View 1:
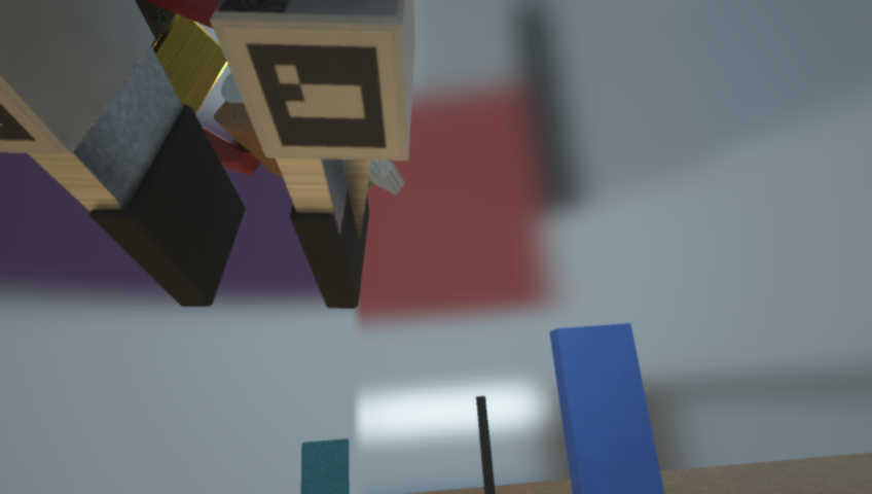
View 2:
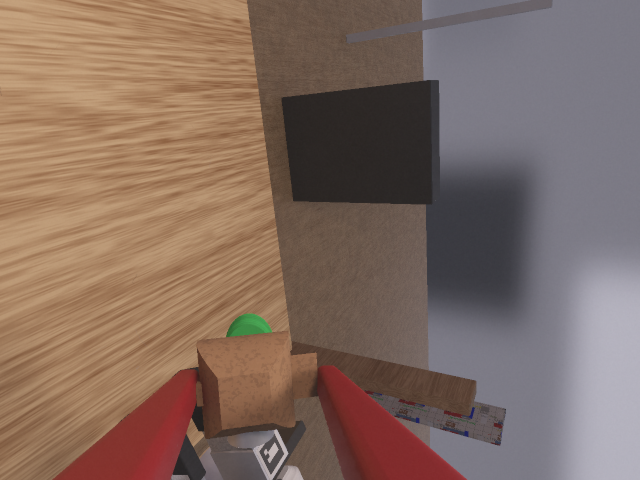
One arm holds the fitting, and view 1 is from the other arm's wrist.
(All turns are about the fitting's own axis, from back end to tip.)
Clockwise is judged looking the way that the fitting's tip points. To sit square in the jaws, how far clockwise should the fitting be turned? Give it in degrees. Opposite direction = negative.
5
